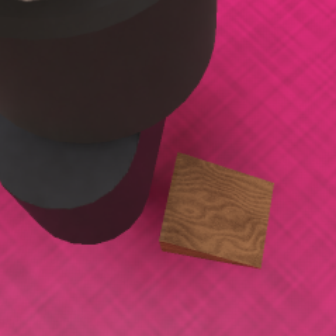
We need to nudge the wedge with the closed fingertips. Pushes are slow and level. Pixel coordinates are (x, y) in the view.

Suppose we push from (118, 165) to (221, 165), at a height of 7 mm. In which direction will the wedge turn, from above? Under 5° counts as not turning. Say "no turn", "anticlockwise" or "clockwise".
clockwise
